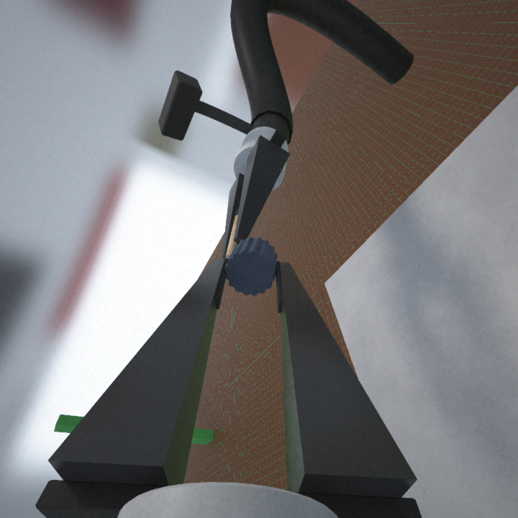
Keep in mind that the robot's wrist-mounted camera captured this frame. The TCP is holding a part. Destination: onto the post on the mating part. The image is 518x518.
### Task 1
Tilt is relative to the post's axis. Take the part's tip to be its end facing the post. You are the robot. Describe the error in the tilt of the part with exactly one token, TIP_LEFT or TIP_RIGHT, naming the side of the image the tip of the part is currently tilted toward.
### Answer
TIP_RIGHT

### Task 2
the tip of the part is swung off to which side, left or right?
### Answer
right

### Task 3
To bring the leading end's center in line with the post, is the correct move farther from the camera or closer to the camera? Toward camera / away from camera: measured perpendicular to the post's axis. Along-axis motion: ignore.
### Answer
farther

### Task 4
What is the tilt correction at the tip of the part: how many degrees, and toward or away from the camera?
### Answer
6° toward the camera

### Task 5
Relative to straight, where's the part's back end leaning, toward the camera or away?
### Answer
It's leaning toward the camera.
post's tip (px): (229, 258)
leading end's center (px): (255, 258)
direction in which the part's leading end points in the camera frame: [0.13, -0.42, 0.90]
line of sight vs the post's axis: 33°
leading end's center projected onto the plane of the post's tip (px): (255, 252)
